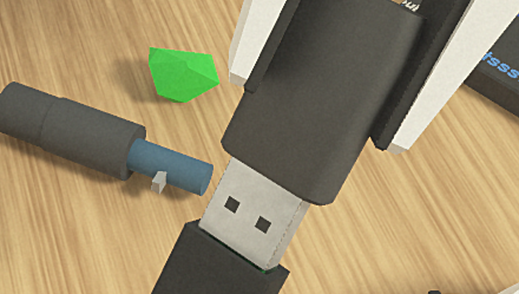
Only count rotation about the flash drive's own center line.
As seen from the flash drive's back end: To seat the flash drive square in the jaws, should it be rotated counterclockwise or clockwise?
Counterclockwise
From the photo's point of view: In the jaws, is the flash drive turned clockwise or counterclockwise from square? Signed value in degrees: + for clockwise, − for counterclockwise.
29.7
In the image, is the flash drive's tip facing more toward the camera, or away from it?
Away
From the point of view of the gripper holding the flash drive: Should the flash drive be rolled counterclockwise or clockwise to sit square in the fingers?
Counterclockwise
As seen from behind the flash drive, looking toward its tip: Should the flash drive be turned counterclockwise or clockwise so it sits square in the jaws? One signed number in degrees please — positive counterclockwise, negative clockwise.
29.7
